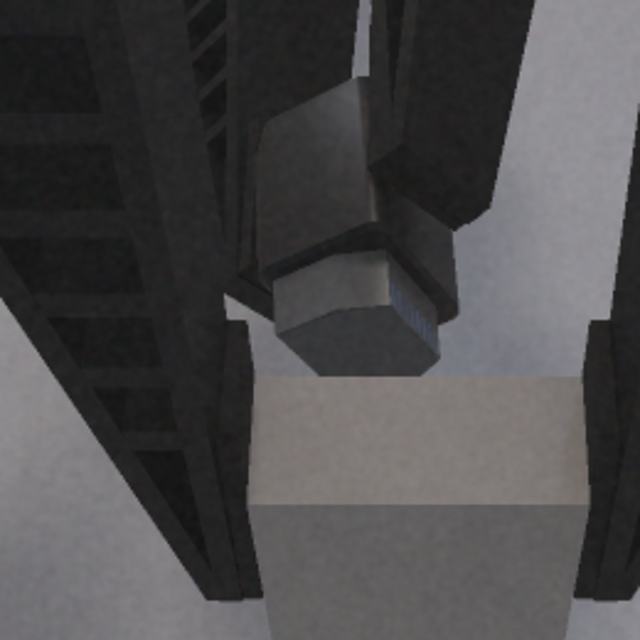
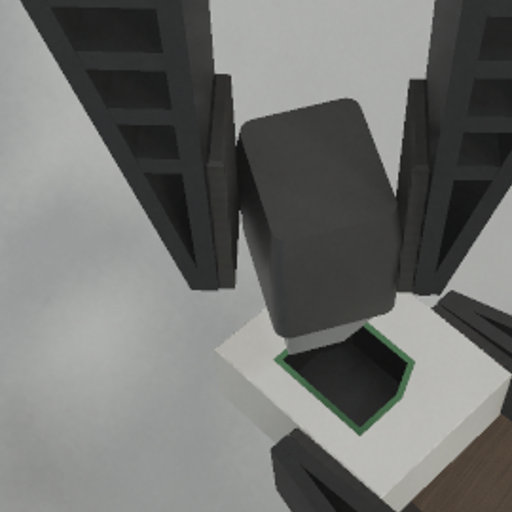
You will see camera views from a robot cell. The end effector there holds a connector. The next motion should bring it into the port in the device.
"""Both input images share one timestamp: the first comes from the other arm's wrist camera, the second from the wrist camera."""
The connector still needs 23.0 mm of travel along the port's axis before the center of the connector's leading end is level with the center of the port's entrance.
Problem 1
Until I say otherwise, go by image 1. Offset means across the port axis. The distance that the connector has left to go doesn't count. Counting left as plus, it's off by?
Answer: 4.3 mm

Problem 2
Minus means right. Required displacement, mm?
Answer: -4.3 mm

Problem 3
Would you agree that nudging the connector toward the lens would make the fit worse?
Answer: No

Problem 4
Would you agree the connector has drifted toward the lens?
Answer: No

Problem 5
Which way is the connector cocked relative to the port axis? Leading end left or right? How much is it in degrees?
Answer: Right, 4°

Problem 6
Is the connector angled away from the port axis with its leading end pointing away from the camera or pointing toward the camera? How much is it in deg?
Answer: Away, 2°

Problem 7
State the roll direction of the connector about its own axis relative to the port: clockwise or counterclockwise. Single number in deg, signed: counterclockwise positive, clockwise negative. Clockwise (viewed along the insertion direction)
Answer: -29
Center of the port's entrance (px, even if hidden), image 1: [398, 489]
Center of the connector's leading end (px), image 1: [364, 354]
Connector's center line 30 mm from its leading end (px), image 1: [353, 170]
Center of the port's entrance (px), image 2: [350, 366]
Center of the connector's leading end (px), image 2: [318, 294]
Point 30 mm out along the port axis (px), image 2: [358, 268]
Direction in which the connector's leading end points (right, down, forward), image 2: [0.00, 0.44, 0.90]
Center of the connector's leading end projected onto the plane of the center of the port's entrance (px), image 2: [316, 367]
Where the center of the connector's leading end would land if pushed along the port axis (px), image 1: [361, 509]

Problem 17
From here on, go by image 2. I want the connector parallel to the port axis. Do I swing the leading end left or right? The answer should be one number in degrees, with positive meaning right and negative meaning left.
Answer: -1
